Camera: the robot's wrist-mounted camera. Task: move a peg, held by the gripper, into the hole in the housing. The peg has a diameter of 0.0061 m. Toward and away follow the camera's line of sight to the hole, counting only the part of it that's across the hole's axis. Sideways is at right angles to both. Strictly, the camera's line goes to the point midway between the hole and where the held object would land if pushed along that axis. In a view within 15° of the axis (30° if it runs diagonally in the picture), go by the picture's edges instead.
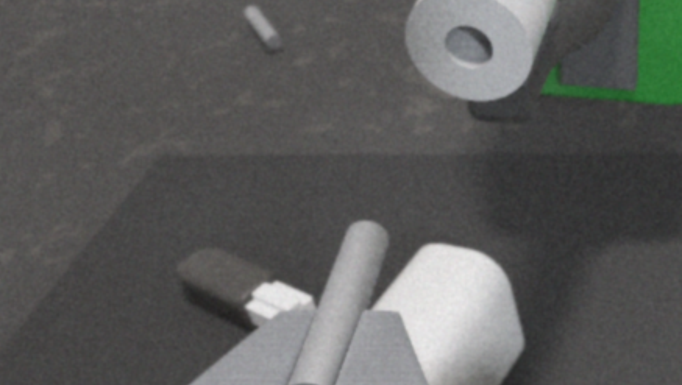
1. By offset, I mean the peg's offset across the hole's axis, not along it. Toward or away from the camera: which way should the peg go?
Toward the camera

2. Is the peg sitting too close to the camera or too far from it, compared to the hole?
Too far

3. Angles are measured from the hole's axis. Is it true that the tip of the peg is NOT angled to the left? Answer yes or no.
no

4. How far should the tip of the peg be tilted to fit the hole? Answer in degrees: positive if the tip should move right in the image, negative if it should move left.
+3.7°

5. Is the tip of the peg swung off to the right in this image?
No.

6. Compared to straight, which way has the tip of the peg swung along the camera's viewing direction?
Away from the camera

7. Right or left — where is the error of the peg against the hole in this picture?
Left
